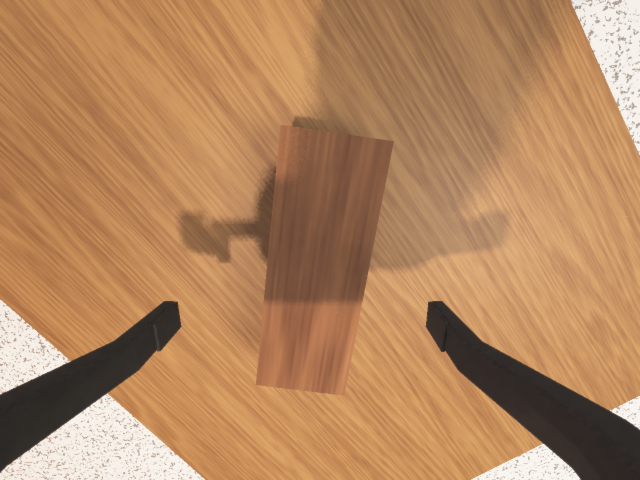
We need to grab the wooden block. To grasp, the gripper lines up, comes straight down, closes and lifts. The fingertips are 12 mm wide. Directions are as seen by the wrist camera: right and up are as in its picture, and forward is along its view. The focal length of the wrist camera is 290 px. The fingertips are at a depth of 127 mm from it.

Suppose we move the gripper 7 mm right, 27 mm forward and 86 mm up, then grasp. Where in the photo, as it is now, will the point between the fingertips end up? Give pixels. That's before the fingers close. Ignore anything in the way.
[318, 138]

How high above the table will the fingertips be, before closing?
12 mm

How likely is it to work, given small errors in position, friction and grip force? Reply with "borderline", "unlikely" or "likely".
likely
